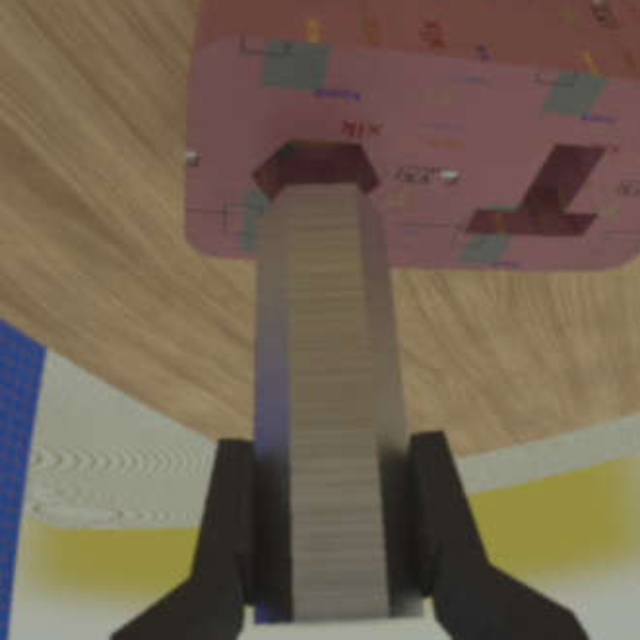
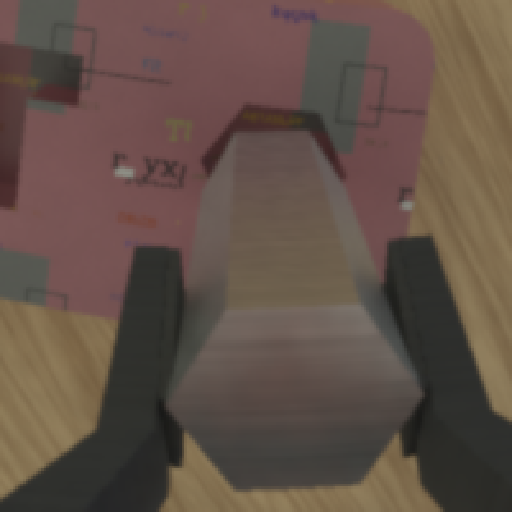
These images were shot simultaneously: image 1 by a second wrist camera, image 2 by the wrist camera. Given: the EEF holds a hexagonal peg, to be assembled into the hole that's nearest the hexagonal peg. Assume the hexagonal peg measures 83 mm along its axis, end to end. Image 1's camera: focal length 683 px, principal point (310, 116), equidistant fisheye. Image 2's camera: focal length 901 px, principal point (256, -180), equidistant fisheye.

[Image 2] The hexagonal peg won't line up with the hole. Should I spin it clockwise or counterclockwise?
Spin it 9° clockwise.
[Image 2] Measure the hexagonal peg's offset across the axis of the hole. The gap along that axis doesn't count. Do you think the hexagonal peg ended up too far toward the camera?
No
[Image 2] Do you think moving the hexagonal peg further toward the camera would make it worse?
No
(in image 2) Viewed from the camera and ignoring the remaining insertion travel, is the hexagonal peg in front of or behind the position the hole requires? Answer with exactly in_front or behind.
behind
